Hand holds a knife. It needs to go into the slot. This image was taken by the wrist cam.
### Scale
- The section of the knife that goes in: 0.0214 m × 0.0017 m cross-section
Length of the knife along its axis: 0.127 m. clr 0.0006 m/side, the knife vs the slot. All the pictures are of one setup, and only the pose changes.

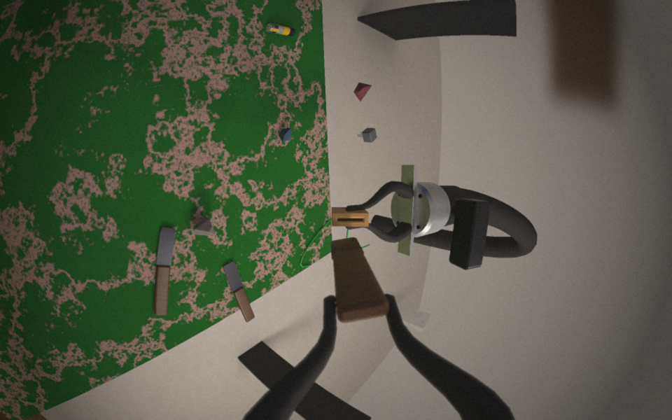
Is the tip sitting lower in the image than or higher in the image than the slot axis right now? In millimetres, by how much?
Lower, 16.4 mm
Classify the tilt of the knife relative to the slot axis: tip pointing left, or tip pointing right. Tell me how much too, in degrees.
0 deg
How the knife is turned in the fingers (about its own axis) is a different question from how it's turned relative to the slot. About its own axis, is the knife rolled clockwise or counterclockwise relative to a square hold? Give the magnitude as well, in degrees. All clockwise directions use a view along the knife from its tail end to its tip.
Counterclockwise, 10 deg
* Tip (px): [343, 239]
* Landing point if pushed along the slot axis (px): [343, 238]

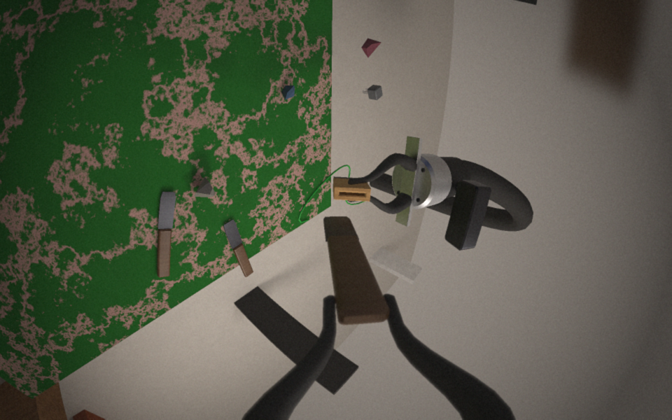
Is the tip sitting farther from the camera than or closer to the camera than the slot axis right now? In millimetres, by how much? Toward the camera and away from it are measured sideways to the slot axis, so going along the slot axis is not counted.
Farther, 13.4 mm
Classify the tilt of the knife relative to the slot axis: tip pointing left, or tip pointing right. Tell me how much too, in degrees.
Left, 4 deg
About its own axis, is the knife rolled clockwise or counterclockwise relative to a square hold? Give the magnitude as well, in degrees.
0 deg
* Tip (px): [335, 216]
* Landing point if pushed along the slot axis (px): [335, 212]

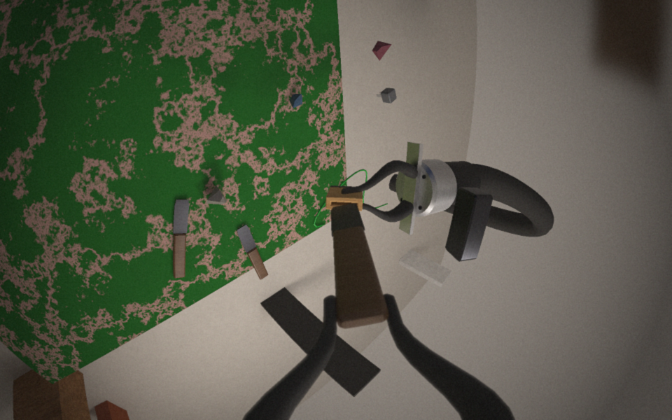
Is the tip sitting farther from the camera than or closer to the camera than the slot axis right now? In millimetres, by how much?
Closer, 2.0 mm
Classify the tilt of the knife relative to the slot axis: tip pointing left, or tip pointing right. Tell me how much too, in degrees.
Left, 7 deg
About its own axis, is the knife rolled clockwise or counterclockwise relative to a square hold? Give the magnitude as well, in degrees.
Counterclockwise, 12 deg
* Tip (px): [343, 205]
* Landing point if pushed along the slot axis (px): [344, 201]

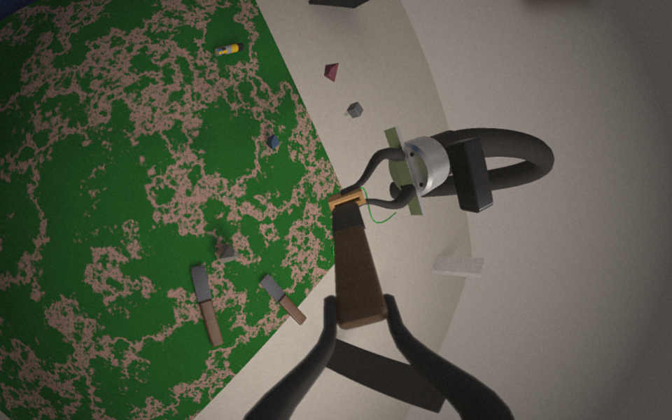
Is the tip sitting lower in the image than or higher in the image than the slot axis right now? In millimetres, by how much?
Lower, 0.2 mm
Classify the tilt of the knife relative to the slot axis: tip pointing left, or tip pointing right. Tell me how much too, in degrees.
Left, 3 deg
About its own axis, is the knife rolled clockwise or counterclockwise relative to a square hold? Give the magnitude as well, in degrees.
Counterclockwise, 19 deg
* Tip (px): [344, 205]
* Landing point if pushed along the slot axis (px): [344, 202]

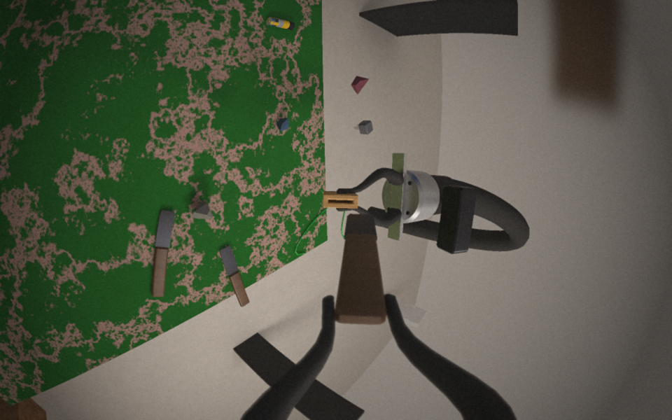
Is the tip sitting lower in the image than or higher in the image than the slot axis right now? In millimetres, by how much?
Lower, 8.5 mm
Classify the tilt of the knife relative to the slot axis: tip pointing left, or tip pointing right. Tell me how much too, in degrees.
Right, 7 deg
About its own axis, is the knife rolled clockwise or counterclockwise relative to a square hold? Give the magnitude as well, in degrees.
0 deg
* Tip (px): [360, 214]
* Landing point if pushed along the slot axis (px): [357, 210]

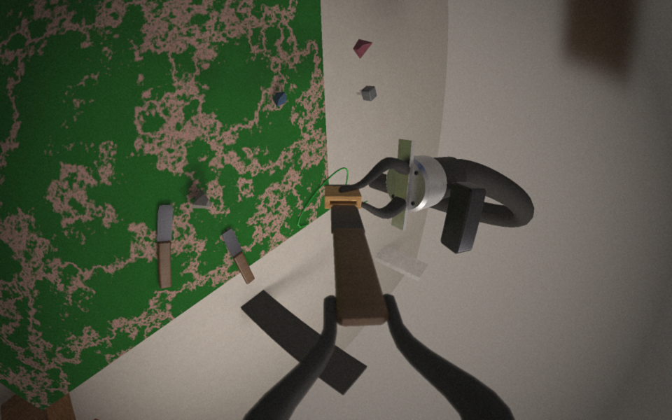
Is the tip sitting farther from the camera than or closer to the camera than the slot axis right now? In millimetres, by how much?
0.0 mm
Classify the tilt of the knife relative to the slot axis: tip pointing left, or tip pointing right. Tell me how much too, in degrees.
0 deg
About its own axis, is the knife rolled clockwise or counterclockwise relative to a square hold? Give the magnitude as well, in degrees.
0 deg
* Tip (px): [343, 205]
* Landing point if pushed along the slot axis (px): [343, 202]

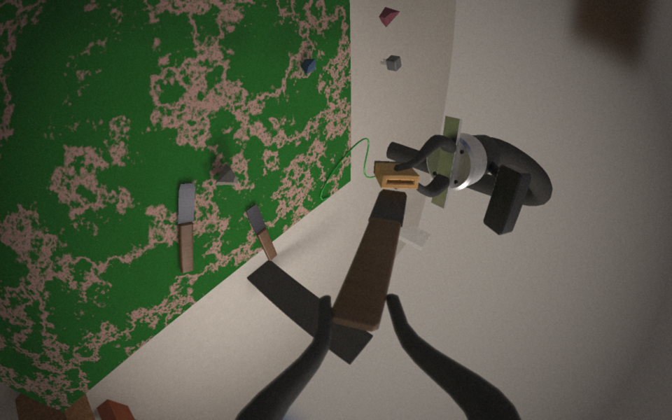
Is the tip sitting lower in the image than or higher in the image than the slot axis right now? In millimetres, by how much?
Lower, 5.5 mm
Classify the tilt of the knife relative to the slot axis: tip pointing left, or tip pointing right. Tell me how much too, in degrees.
Right, 20 deg
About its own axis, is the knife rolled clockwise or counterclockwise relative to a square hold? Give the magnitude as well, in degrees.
Counterclockwise, 1 deg
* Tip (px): [394, 190]
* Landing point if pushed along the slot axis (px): [392, 188]

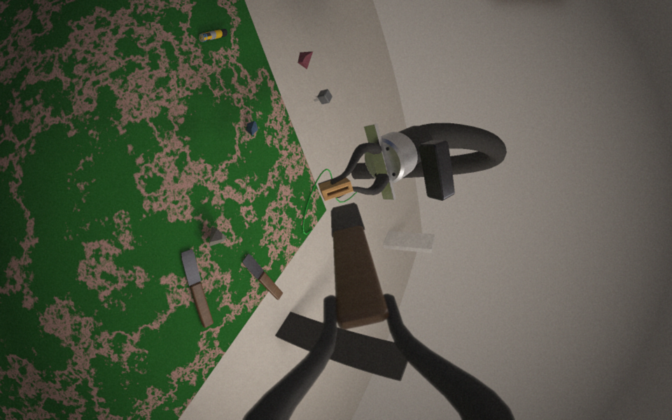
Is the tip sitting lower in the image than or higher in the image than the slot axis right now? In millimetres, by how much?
Higher, 0.6 mm
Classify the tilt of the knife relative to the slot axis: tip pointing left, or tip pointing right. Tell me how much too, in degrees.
Right, 8 deg
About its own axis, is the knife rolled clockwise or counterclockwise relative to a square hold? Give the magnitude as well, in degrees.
Counterclockwise, 15 deg
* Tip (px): [343, 205]
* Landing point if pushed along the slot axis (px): [333, 190]
